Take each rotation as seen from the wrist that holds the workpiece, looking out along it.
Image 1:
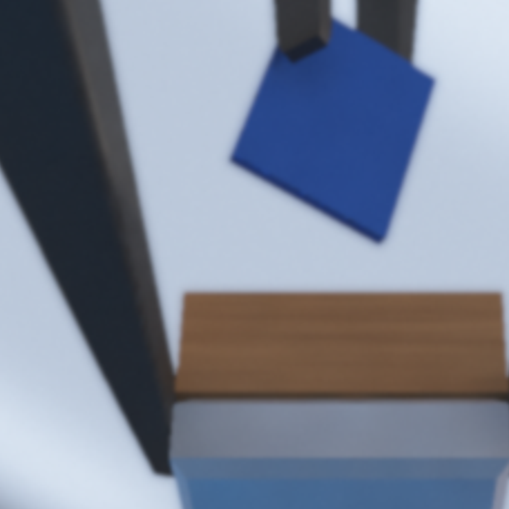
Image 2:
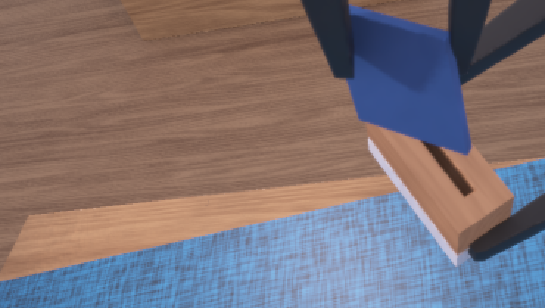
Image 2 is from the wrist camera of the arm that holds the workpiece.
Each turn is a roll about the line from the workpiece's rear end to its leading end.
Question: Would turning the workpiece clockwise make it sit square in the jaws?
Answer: no
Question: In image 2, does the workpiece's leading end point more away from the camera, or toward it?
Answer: away
